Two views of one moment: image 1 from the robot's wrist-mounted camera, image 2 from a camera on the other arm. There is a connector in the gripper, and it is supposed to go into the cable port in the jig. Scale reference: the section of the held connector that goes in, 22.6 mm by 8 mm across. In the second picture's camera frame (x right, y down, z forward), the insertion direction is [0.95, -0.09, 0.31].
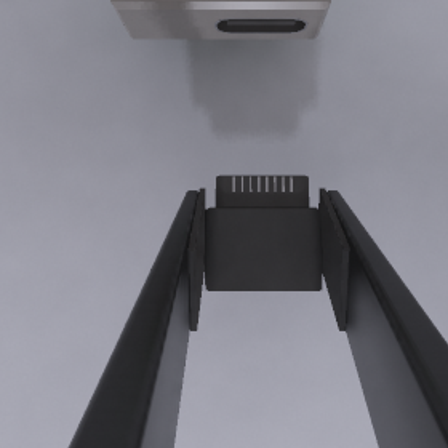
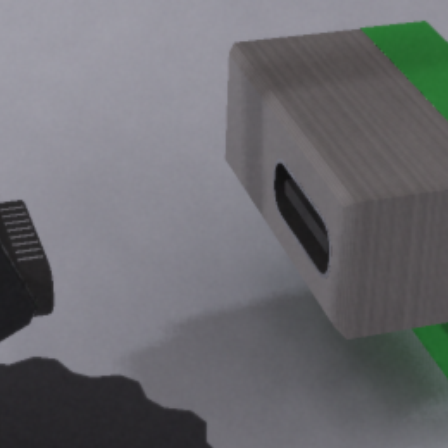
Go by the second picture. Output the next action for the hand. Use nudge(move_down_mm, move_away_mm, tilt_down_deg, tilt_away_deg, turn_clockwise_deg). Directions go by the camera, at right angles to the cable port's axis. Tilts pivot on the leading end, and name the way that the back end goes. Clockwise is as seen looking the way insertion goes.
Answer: nudge(0.0, -0.3, 0, 0, 0)

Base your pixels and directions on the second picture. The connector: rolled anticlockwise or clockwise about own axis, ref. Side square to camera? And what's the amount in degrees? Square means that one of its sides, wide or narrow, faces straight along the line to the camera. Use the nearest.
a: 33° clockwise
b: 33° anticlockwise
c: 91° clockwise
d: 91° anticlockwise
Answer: a
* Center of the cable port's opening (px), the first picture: (261, 26)
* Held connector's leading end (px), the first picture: (261, 176)
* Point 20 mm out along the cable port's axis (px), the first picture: (261, 98)
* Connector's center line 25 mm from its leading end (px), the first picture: (263, 285)
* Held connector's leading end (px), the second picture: (37, 255)
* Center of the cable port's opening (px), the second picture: (300, 216)
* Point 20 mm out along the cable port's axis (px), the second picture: (171, 235)
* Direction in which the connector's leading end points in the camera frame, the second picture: [0.95, -0.09, 0.31]
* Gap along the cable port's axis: 39.8 mm
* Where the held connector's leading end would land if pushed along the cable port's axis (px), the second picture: (300, 216)
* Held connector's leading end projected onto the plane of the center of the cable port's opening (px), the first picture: (260, 26)
